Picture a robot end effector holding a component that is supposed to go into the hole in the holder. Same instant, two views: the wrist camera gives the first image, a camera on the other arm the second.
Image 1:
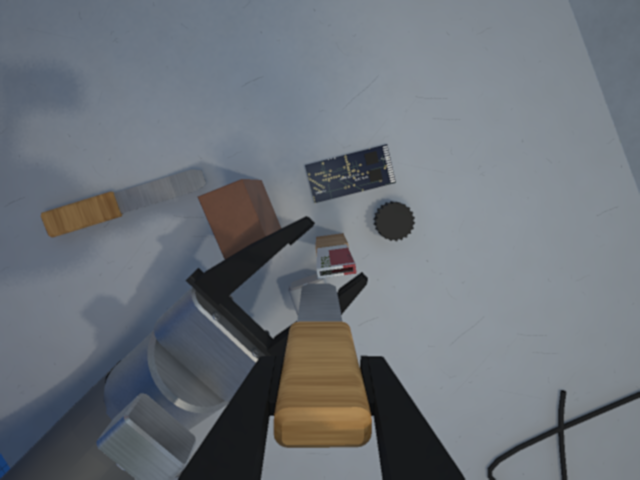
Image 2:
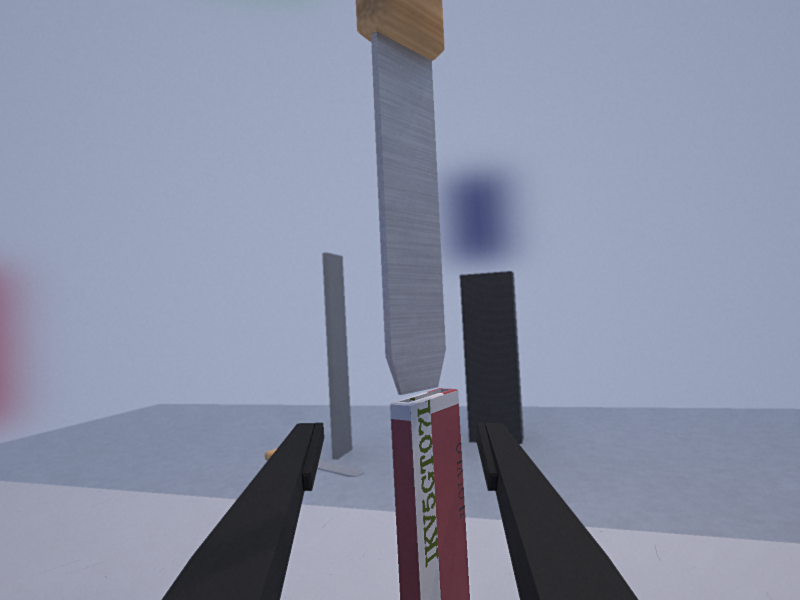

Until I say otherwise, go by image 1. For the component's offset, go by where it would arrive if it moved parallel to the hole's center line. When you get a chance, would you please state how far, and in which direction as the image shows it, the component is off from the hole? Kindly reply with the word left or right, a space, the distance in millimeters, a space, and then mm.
left 9.5 mm
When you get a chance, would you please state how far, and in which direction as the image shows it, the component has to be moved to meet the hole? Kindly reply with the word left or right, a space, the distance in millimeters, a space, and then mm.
right 9.5 mm
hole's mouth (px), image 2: (426, 395)
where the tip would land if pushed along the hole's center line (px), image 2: (419, 404)
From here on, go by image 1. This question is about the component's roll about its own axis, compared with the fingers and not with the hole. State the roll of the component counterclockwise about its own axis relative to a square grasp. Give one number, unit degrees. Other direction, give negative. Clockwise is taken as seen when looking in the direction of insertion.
0
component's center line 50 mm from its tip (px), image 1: (319, 312)
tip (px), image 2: (419, 390)
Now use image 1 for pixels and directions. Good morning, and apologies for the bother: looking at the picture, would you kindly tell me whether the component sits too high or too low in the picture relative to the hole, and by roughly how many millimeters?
Too low, by 6.4 mm
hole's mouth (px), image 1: (336, 271)
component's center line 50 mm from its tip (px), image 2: (408, 157)
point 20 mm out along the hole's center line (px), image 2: (421, 310)
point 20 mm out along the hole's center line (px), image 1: (338, 279)
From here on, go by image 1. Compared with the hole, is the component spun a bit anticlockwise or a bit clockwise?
clockwise
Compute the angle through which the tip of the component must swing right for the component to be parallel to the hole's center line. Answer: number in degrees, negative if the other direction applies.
0
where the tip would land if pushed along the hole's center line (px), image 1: (318, 283)
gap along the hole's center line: 2.9 mm
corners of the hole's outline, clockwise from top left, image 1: (319, 271), (353, 266), (353, 271), (319, 276)
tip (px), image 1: (318, 284)
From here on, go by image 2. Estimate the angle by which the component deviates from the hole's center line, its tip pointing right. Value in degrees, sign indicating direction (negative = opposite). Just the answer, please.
0
